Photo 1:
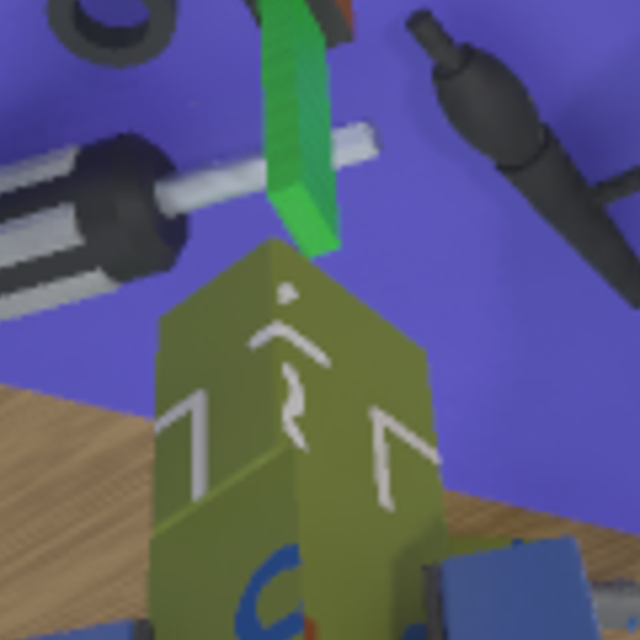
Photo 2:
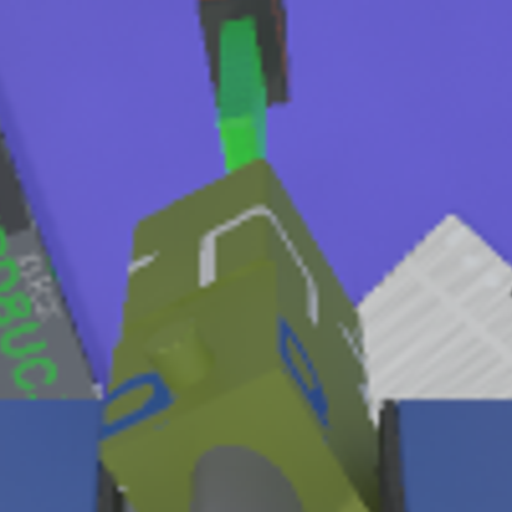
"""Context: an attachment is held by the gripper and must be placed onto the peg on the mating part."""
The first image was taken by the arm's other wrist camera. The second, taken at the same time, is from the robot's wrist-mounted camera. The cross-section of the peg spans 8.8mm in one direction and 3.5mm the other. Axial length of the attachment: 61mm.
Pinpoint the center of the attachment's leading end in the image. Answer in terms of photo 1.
[293, 336]
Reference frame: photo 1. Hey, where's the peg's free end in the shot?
[304, 227]
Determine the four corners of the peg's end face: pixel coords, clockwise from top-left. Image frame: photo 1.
[278, 204], [297, 197], [329, 250], [310, 257]
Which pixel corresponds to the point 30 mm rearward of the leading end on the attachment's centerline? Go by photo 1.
[306, 624]
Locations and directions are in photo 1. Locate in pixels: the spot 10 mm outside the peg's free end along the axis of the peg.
[308, 302]
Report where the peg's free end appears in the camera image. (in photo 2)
[242, 161]
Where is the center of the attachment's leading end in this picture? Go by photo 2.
[248, 273]
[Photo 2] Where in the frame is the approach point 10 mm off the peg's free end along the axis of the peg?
[242, 199]
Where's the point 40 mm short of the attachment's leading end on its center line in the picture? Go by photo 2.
[248, 493]
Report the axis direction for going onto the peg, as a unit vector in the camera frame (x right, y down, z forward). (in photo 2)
[0.00, -0.42, 0.91]
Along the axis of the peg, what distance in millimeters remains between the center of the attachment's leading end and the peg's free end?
18.2 mm
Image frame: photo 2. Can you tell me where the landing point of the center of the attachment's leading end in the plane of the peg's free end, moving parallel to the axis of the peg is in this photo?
[249, 199]
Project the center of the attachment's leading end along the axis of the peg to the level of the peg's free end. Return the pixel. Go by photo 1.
[286, 196]
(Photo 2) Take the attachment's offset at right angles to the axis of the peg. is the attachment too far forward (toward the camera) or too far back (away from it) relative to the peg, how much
too far back, 4.1 mm
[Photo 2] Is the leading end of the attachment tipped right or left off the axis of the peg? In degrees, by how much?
0°
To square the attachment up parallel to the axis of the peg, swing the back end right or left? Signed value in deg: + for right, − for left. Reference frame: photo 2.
0
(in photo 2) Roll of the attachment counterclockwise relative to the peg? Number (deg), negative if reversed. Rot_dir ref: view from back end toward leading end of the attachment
19
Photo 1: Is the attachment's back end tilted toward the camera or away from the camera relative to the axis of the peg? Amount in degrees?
0°
